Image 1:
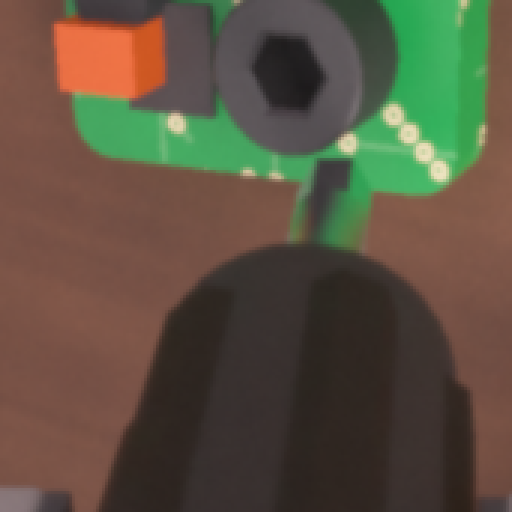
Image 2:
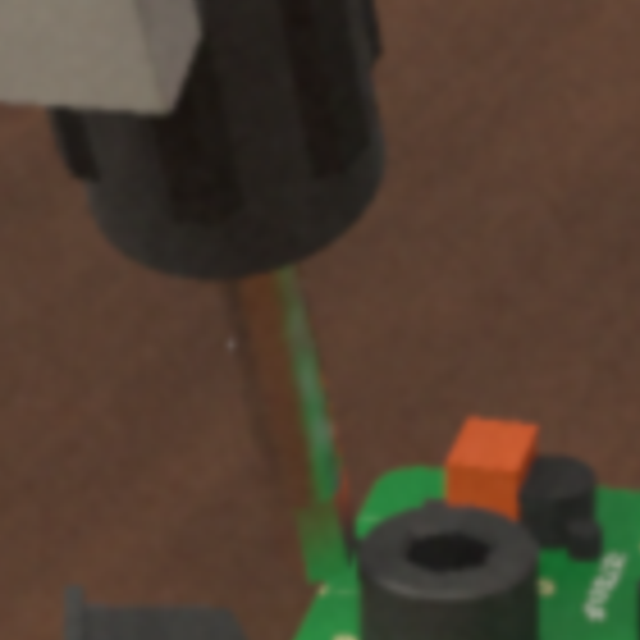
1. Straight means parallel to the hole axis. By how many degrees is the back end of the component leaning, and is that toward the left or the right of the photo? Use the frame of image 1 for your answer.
20.9°, toward the right.

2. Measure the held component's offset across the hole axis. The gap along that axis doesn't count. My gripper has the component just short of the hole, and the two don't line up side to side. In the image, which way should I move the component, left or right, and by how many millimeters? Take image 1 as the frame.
Left, 5.6 mm

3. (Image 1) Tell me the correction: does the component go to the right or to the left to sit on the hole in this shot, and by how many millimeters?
To the left, 5.6 millimeters

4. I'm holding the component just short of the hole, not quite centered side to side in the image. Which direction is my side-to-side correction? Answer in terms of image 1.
Leftward.

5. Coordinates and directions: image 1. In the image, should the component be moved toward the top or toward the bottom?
Top

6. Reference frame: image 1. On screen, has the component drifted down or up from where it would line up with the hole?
Down
